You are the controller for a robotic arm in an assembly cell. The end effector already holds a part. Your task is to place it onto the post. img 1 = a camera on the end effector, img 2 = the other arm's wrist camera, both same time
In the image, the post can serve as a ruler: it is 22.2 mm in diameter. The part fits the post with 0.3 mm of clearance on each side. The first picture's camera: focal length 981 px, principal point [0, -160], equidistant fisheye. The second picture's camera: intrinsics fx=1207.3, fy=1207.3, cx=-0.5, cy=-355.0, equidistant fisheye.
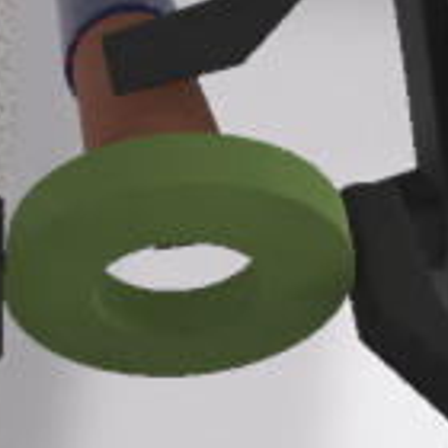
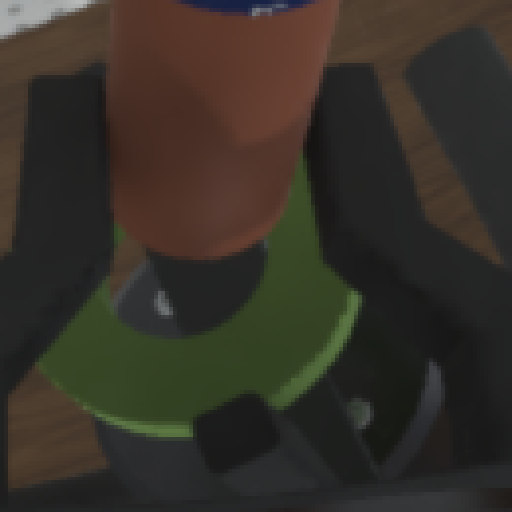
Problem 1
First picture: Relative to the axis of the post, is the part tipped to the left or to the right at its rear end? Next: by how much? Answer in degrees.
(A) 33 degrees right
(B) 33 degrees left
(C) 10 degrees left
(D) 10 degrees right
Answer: C
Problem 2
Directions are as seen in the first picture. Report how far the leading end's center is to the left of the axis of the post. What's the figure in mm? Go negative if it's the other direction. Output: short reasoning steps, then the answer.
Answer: Leading end at [177, 244], post at [161, 178]
Gap along the axis ≈ 18.6 mm
Pushed straight on, it lands at [159, 177]
Its miss has a component of 1.0 px to the left
Scale that way ≈ 6.56 px/mm
Offset = 1.0 / 6.56 = 0.2 mm
Answer: 0.2
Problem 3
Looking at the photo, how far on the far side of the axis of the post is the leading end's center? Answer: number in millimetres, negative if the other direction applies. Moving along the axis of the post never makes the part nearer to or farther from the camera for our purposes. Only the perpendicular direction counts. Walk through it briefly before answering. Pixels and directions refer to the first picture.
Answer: The first picture: leading end at [177, 244], post at [161, 178]
The second picture: leading end at [179, 255], post at [195, 179]
Let g be the gap along the axis, d the offset away from the first picture's camera, and s the offset to the right in the first picture
s ≈ -0.2 mm
In the first picture it looks 9.5 mm out along the axis: 0.52 g + 0.85 d = 9.5
In the second picture it looks 10.3 mm out along the axis: 0.56 g - 0.19 d + 0.81 s = 10.3
Solving: g = 18.6 mm, d = -0.2 mm
Answer: -0.2
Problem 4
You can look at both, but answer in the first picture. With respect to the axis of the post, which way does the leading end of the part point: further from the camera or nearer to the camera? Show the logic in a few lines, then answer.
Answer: Leading end at [177, 244]
10 mm back along its center line: [179, 304]
If it were straight, that would be at [188, 287]
The difference has a component of 17.2 px further from the camera
At about 5.88 px/mm, that's 17.2 / 5.88 = 2.9 mm
Its rear end leans asin(2.9 / 10) = 17° that way, so its leading end points nearer to the camera
Answer: nearer
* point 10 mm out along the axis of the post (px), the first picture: [170, 212]
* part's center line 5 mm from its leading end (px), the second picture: [186, 267]
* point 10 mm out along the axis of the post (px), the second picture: [187, 222]
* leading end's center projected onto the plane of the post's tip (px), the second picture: [193, 178]
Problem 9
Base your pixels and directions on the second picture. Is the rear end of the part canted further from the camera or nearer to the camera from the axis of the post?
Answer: further
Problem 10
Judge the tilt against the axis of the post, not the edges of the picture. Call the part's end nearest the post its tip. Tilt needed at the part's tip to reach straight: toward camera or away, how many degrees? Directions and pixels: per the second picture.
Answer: Away, 14°
